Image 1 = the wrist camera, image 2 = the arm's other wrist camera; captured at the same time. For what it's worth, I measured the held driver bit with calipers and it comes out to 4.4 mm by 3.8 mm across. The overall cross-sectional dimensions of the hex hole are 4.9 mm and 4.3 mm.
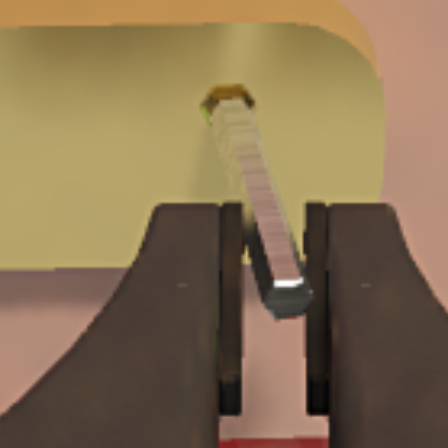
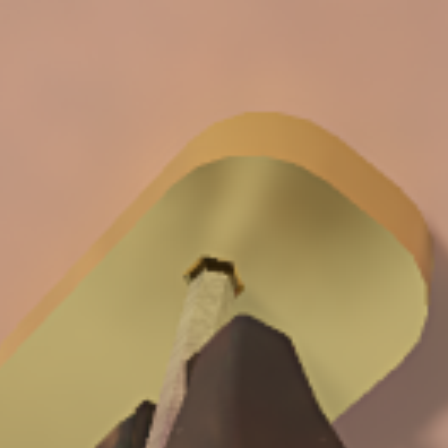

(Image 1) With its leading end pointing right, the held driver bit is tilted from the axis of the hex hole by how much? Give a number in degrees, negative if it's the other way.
-7
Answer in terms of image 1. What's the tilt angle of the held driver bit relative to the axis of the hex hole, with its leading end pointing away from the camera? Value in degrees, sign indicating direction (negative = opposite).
1
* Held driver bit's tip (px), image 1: [231, 115]
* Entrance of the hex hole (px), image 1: [228, 107]
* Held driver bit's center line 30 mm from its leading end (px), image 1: [282, 280]
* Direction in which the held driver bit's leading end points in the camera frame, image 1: [-0.16, -0.52, 0.84]
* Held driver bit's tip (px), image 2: [212, 289]
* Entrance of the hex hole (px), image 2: [213, 281]
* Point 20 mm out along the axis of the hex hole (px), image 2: [173, 406]
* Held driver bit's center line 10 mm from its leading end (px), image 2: [200, 339]
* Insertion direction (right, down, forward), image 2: [0.18, -0.59, 0.79]
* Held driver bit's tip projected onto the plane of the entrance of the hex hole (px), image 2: [215, 280]
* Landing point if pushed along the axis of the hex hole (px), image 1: [230, 108]
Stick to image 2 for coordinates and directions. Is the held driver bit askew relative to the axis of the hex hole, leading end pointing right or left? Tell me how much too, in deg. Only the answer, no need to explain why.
Left, 2°
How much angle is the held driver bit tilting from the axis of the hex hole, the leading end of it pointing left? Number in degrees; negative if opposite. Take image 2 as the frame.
2
